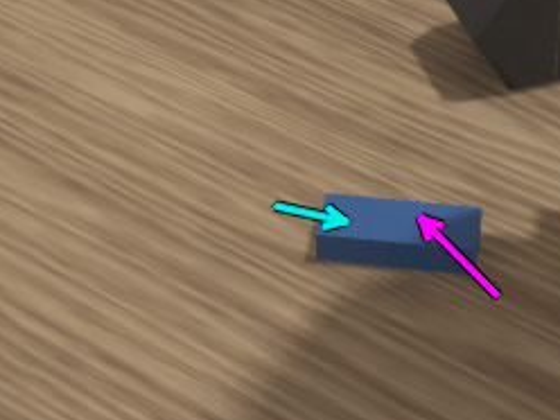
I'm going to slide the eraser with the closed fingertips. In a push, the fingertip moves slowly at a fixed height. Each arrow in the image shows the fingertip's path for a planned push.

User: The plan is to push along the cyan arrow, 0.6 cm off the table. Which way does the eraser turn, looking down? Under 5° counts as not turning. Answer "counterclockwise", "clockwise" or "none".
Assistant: none
